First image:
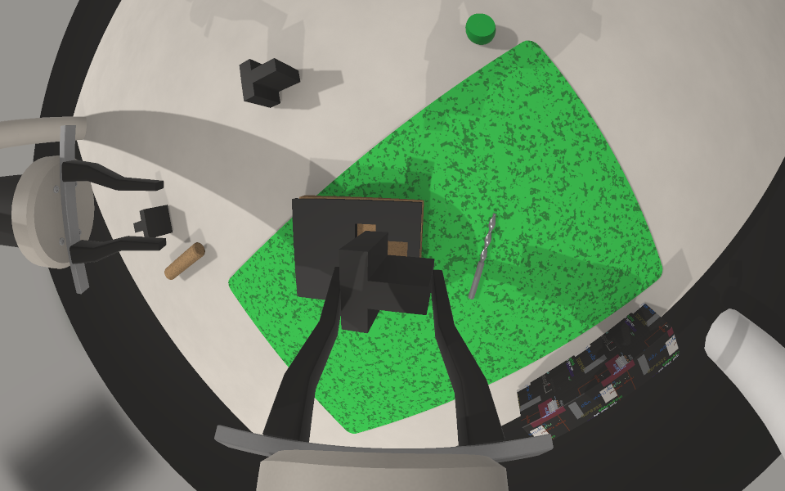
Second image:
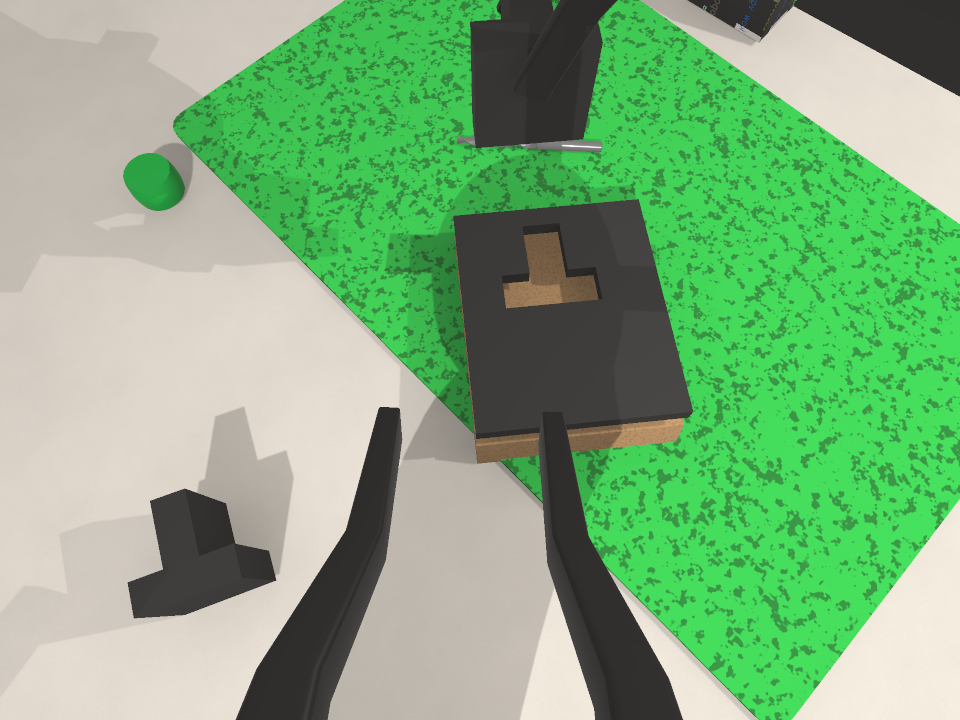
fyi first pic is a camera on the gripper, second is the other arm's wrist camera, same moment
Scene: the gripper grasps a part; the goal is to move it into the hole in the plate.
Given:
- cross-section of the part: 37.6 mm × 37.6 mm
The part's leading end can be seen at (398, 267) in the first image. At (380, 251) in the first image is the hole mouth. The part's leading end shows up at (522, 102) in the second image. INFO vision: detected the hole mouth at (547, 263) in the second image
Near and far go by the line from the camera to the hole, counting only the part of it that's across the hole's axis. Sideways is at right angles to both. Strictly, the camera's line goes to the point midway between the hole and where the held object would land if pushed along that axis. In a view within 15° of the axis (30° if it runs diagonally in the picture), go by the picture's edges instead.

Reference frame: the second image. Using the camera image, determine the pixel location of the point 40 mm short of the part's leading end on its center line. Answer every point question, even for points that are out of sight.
(530, 2)
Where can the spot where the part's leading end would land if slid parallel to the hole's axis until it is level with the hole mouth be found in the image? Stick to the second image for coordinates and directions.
(515, 223)
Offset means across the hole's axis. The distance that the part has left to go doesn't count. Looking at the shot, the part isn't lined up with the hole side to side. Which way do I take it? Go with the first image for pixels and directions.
Left
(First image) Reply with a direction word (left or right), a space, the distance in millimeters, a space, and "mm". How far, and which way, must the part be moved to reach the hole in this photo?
left 15.2 mm
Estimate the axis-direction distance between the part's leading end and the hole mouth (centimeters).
7.06 cm
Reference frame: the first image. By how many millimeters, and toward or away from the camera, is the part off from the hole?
20.6 mm toward the camera.
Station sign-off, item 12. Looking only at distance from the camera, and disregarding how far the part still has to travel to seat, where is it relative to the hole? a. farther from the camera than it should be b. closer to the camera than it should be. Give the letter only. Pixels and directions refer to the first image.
b
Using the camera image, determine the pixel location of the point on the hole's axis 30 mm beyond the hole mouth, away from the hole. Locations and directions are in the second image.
(553, 221)
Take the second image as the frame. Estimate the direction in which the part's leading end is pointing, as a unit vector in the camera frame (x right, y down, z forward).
[0.01, 0.38, 0.92]
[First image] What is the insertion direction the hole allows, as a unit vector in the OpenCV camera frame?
[0.15, -0.24, 0.96]
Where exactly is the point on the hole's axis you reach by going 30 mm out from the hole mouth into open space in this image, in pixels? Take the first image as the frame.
(372, 262)
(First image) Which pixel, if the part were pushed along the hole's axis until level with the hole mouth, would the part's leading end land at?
(410, 238)
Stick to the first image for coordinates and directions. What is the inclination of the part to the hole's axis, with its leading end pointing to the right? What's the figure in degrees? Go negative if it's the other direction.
+2
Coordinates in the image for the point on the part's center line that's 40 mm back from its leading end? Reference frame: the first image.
(382, 296)
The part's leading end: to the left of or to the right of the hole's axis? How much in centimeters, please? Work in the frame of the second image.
Left, 1.61 cm
